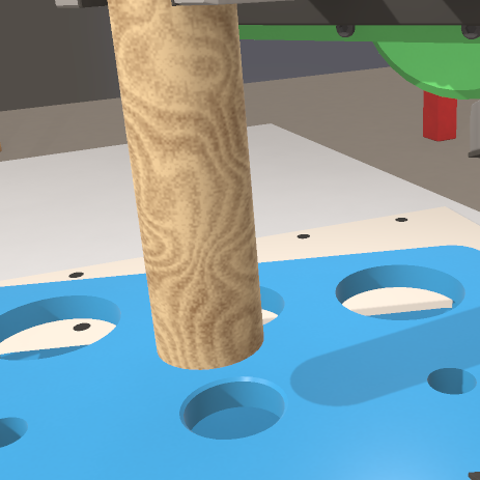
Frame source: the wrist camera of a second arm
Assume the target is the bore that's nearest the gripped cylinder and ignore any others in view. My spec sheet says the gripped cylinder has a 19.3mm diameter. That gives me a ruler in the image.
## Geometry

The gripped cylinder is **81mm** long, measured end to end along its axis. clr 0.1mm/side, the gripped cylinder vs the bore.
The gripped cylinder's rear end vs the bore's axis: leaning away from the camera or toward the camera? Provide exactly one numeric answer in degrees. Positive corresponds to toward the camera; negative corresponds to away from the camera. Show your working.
Bottom at (210, 341)
50 mm back along its center line: (179, 61)
If it were straight, that would be at (180, 61)
The difference has a component of 0.2 px away from the camera
At about 0.72 px/mm, that's 0.2 / 0.72 = 0.3 mm
Its rear end leans asin(0.3 / 50) = 0° that way
Final answer: 0
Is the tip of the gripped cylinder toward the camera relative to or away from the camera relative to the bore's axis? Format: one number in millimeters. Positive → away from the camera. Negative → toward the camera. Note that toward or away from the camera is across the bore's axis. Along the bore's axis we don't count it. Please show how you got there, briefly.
Bottom at (210, 341), bore at (234, 405)
Gap along the axis ≈ 15.9 mm
Pushed straight in, it lands at (219, 415)
Its miss has a component of 7.4 px toward the camera
Scale that way ≈ 2.99 px/mm
Offset = 7.4 / 2.99 = 2.5 mm
Final answer: -2.5
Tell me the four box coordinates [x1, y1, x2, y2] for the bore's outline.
[183, 378, 284, 437]
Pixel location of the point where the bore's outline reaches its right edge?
(284, 398)
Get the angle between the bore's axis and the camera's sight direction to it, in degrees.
56 degrees
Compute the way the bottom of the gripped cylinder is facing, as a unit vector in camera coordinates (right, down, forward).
[0.05, 0.94, 0.34]
